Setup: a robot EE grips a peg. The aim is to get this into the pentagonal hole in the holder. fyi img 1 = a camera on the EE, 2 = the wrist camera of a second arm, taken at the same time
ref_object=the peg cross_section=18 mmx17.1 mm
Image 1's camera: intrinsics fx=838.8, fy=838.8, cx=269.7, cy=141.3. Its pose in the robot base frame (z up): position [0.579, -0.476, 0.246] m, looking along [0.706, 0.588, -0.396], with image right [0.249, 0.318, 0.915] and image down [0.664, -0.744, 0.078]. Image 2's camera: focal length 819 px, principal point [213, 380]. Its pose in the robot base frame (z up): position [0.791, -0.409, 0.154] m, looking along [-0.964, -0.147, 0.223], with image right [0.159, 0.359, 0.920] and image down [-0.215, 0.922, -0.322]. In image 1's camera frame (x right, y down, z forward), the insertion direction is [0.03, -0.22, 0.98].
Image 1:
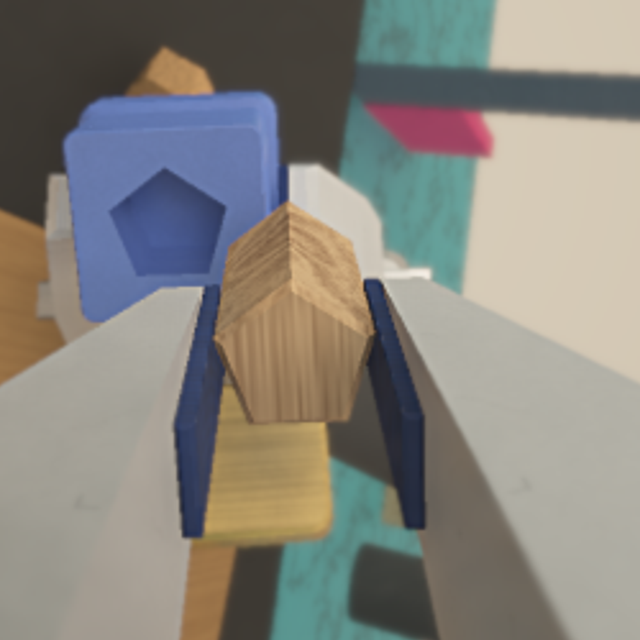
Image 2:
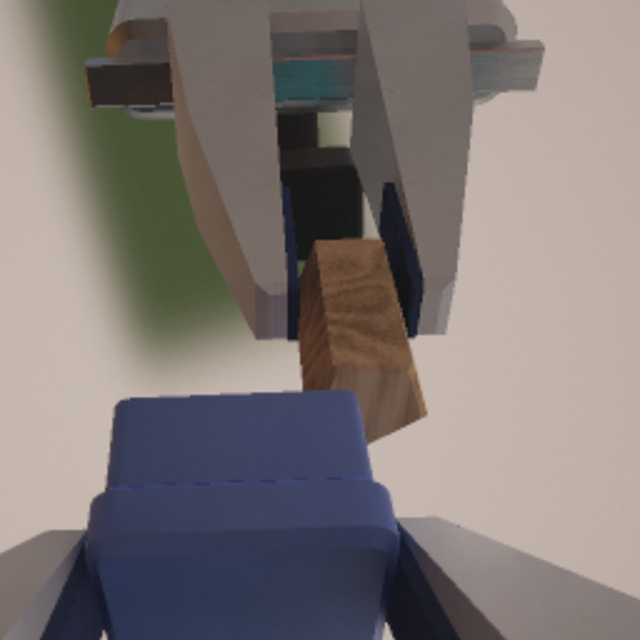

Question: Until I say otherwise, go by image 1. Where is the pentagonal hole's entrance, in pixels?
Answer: [169, 227]
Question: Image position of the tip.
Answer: [290, 260]
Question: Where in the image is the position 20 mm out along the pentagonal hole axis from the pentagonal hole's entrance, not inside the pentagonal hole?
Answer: [147, 274]
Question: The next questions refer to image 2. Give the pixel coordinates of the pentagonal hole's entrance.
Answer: [238, 473]
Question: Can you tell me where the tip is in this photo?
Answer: [369, 407]
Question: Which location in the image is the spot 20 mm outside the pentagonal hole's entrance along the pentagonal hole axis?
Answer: [234, 375]
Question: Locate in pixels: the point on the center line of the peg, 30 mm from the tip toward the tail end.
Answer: [347, 285]
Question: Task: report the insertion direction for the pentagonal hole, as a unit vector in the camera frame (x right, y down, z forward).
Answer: [0.01, 0.69, -0.72]
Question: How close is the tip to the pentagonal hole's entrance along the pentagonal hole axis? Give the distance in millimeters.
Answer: 9.2 mm
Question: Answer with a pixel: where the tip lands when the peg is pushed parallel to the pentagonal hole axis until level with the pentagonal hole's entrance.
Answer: [378, 455]
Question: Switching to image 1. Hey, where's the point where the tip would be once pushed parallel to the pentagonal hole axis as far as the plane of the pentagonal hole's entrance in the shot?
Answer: [291, 239]
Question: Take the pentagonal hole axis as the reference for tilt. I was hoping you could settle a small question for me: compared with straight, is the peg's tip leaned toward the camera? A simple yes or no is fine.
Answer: No
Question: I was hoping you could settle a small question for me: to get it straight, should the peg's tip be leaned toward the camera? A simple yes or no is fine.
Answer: Yes
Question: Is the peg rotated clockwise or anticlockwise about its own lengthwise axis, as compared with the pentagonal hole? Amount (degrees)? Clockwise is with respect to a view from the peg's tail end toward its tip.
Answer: 0.0°
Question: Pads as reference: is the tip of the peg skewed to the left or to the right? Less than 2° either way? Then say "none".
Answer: none
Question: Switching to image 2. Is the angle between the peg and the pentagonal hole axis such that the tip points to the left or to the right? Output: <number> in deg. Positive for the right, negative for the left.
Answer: -1.2
